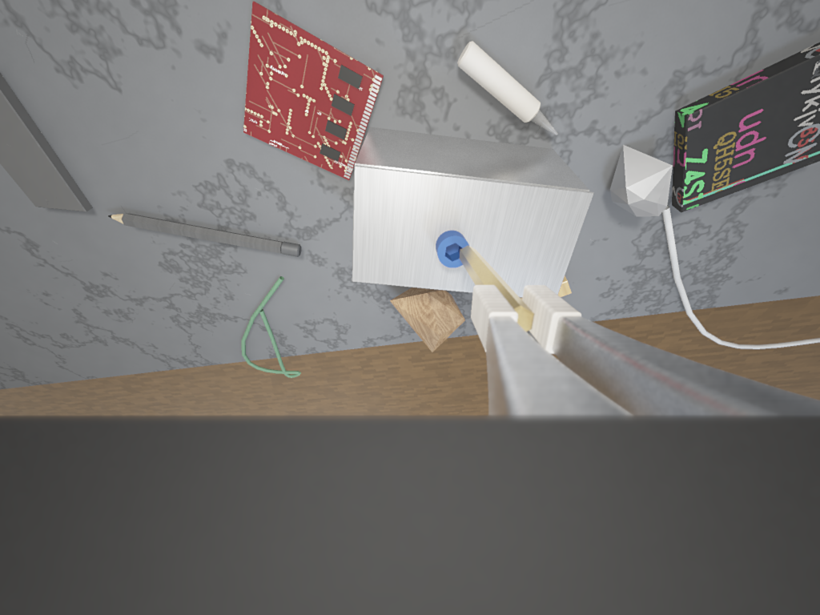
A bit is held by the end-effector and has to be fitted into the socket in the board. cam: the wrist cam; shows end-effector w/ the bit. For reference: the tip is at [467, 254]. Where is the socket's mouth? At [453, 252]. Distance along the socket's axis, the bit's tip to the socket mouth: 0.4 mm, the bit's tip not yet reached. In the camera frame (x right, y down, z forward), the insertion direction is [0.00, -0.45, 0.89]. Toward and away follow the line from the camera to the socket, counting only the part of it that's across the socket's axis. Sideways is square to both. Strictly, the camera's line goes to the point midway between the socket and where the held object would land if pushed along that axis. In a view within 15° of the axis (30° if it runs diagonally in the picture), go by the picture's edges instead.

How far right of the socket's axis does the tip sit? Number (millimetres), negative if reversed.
5
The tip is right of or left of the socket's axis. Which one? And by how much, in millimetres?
Right, 5 mm
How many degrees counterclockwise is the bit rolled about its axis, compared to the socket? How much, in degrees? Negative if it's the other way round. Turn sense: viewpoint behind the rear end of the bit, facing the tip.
6
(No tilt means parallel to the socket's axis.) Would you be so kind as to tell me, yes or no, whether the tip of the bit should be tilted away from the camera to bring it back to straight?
No
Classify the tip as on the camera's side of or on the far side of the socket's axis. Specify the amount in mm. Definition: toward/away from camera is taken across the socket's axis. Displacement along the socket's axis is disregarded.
Far side, 4 mm
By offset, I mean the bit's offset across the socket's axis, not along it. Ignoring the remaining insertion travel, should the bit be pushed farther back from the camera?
No.
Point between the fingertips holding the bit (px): [507, 302]
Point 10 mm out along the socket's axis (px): [456, 259]
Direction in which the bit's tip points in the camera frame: [0.00, -0.39, 0.92]
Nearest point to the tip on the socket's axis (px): [454, 252]
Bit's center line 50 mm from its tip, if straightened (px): [494, 300]
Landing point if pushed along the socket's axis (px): [467, 253]
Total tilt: 4 deg
